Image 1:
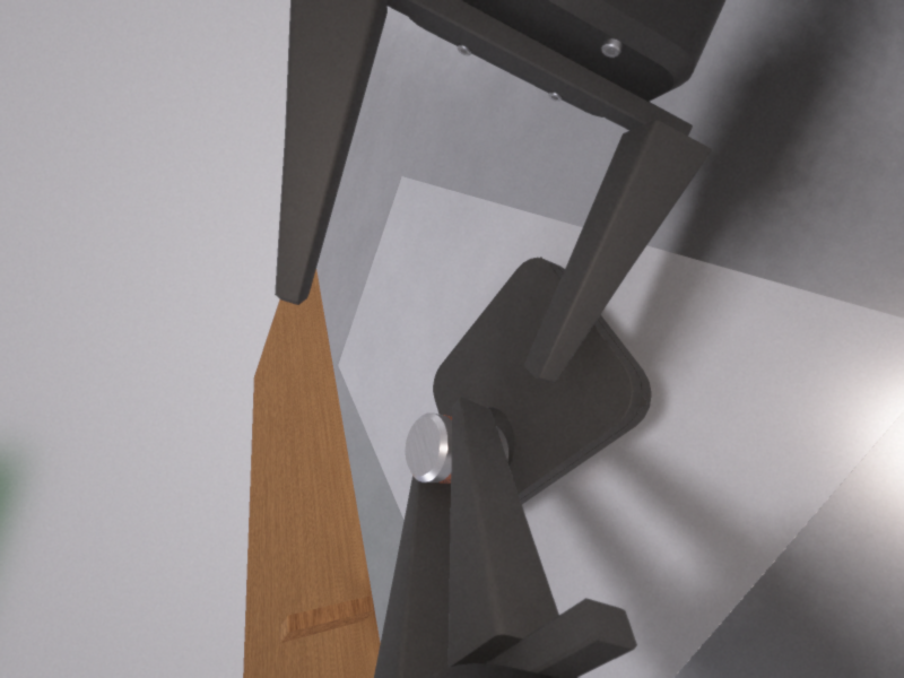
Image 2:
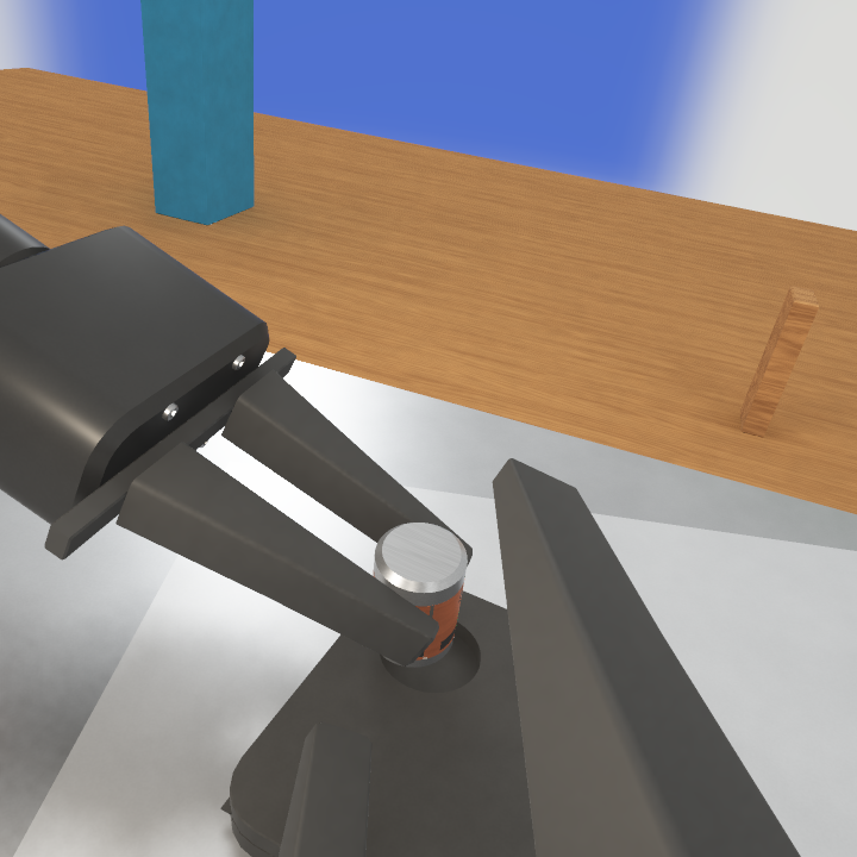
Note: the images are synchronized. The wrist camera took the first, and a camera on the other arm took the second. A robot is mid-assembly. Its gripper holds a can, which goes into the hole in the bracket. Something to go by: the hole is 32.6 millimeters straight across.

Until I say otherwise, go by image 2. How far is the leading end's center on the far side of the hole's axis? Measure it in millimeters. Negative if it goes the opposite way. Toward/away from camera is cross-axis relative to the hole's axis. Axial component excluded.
1.1

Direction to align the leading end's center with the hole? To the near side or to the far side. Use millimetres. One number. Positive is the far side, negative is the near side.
-1.1

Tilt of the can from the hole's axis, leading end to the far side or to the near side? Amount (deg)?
7.3° to the far side

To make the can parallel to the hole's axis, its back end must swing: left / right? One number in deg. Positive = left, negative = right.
-1.1

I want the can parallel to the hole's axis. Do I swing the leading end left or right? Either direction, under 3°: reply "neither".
neither
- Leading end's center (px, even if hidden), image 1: [489, 453]
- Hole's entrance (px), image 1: [490, 441]
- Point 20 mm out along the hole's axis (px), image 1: [456, 441]
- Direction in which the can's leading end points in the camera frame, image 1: [0.74, 0.27, 0.61]
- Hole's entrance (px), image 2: [430, 650]
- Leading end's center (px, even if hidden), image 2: [411, 634]
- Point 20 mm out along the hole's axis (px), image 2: [438, 605]
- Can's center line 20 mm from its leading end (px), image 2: [416, 593]
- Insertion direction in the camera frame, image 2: [-0.12, 0.84, 0.53]
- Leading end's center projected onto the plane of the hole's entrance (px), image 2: [410, 644]
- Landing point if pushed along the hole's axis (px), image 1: [496, 453]

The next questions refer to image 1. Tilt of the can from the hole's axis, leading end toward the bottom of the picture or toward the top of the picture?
Down

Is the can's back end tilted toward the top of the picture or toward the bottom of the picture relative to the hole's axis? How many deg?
4.7° up
